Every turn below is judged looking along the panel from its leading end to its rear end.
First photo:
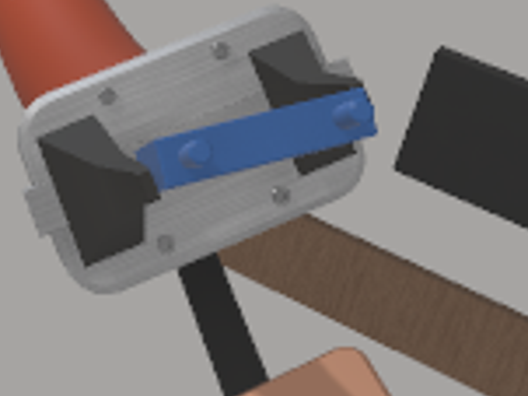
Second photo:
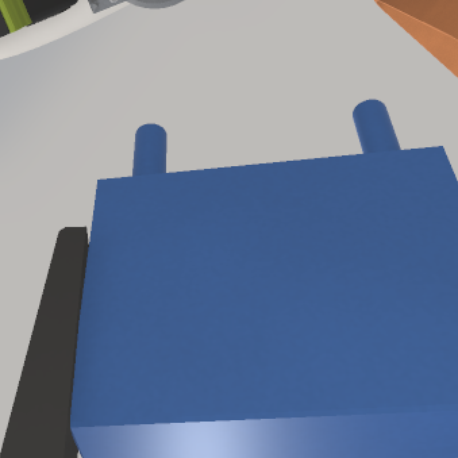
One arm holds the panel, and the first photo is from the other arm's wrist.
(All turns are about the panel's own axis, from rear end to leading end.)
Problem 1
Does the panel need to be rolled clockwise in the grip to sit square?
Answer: No
